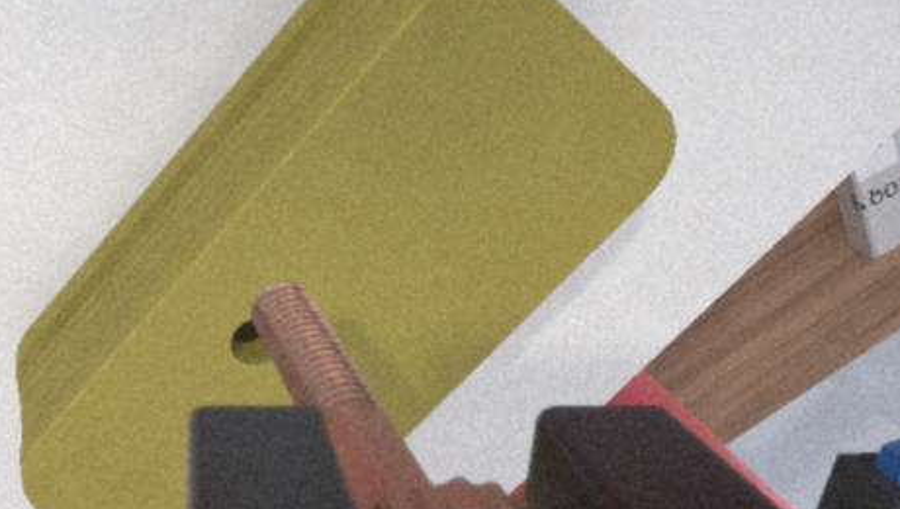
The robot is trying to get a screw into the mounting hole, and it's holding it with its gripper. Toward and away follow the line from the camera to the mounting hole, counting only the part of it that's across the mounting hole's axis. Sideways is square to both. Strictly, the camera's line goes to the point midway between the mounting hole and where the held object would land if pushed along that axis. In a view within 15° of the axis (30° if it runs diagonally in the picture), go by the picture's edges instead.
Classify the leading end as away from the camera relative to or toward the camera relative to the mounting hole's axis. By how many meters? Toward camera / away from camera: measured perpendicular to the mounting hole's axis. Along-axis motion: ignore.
toward, 0.0173 m
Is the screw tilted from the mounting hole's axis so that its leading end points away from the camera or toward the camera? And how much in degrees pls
toward, 3 degrees
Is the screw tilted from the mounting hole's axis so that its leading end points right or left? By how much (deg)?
left, 1 degree
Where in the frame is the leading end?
[281, 308]
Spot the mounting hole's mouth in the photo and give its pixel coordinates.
[257, 341]
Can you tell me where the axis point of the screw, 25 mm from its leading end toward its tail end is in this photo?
[390, 497]
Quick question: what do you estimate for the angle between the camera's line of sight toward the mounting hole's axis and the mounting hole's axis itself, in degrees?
34 degrees
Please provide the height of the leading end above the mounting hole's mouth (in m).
0.0221 m
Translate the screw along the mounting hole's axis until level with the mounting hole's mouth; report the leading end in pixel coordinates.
[227, 210]
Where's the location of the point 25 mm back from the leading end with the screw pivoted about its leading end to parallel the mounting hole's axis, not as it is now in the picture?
[379, 487]
